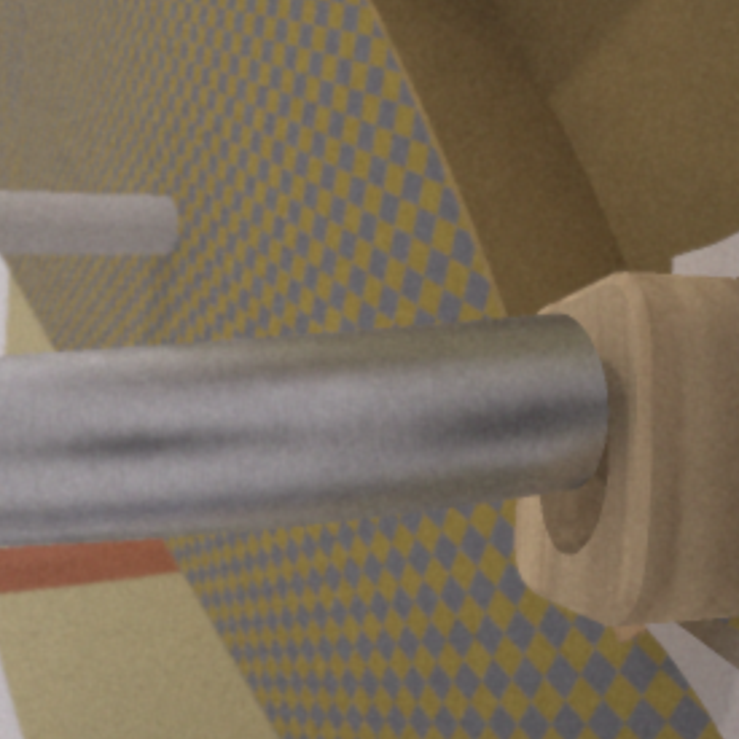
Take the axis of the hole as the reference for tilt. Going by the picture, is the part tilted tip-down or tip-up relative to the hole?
tip-up

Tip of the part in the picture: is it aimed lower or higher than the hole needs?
higher

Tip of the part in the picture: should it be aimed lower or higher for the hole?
lower

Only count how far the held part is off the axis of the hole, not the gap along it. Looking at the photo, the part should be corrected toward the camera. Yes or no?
No

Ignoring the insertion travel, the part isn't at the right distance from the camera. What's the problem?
It's too close to the camera.

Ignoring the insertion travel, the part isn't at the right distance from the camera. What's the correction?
Move it farther from the camera.

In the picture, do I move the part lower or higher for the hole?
Move it lower in the picture.

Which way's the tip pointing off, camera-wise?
Away from the camera.

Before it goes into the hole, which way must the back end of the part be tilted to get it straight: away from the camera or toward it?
The back end must be tilted 7° away from the camera.
